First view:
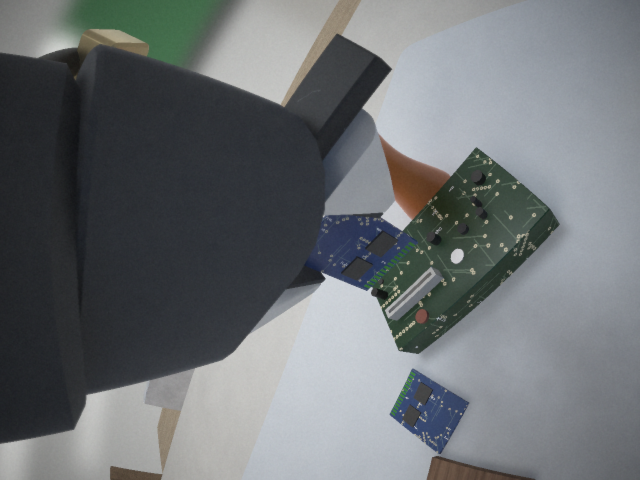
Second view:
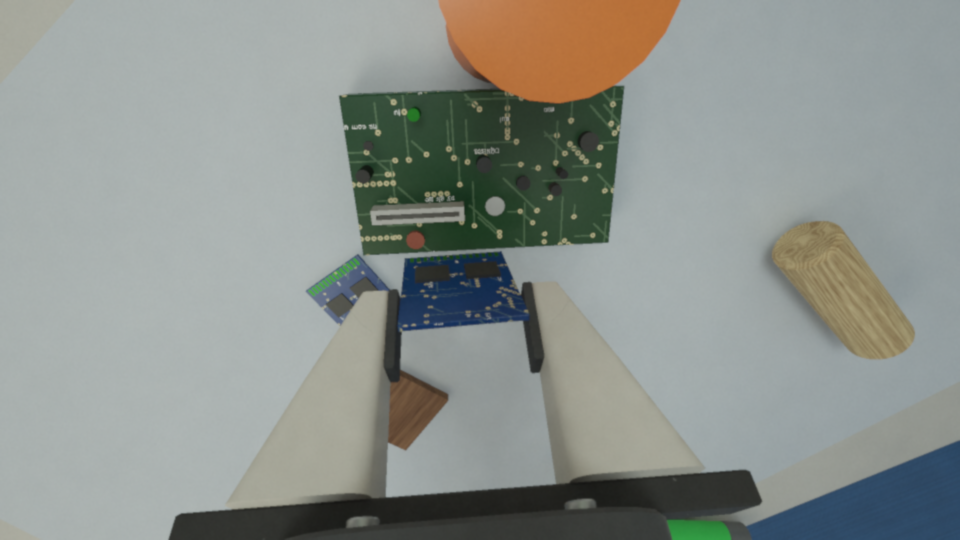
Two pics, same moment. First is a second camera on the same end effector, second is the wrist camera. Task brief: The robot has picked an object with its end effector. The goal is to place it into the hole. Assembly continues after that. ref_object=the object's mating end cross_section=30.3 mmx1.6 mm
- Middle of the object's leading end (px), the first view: (391, 266)
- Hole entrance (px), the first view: (409, 293)
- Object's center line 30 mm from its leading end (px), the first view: (337, 239)
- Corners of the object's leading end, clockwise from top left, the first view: (366, 288), (416, 240), (418, 243), (367, 291)
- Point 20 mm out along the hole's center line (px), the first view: (381, 283)
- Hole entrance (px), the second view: (417, 215)
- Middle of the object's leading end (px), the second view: (453, 256)
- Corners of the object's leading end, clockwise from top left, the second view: (404, 257), (501, 250), (501, 255), (405, 262)
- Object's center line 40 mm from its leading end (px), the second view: (464, 323)
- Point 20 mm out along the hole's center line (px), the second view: (413, 234)
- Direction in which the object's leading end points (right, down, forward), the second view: [-0.12, -0.41, 0.90]
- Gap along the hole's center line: 28.8 mm
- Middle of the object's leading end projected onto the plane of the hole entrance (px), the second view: (453, 227)
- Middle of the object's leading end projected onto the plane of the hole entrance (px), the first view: (431, 284)
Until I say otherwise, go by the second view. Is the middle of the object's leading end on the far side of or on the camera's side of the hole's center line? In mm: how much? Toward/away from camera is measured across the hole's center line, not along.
Far side, 2.9 mm
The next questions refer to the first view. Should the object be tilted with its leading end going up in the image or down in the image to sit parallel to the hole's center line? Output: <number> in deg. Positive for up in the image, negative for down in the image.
3
